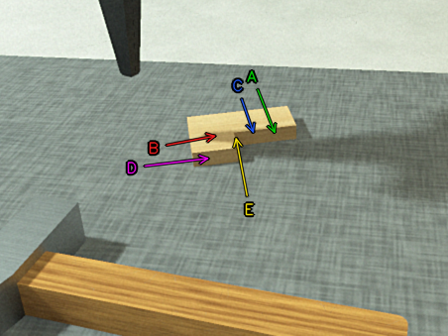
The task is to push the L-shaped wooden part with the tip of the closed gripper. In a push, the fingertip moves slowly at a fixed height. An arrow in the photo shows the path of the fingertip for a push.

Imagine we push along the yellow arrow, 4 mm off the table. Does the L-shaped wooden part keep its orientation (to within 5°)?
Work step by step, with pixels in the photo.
The push goes from (247, 196) to (236, 138).
In the photo, it goes mostly up.
The center of mass is at (235, 132).
The push's line passes through the center of mass.
Pushing up, through the center of mass, slides it with almost no turn.
Answer: Yes
